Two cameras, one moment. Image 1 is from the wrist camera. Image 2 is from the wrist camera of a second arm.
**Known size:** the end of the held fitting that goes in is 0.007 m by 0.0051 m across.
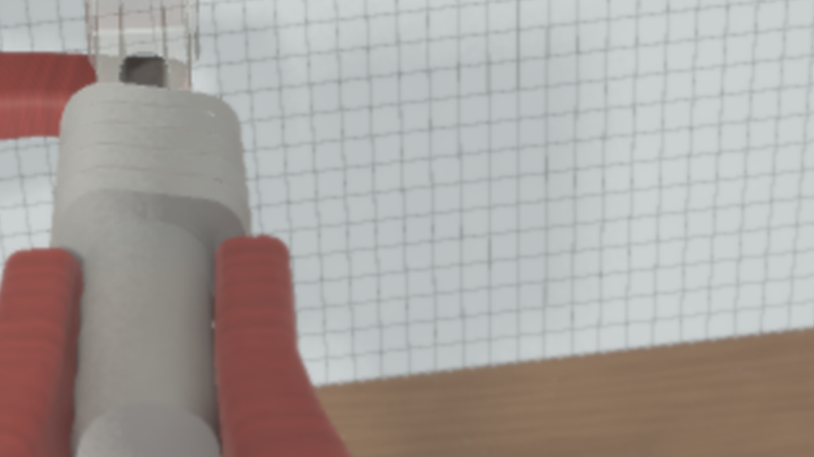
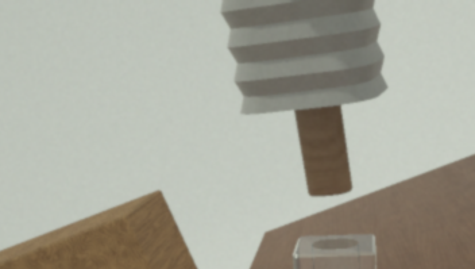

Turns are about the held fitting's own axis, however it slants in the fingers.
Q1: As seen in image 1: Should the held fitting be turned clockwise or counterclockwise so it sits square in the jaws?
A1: Counterclockwise
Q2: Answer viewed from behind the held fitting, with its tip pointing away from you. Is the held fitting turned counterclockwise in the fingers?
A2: No
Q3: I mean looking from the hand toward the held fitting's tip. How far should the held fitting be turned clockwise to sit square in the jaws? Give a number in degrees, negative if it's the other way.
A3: -12
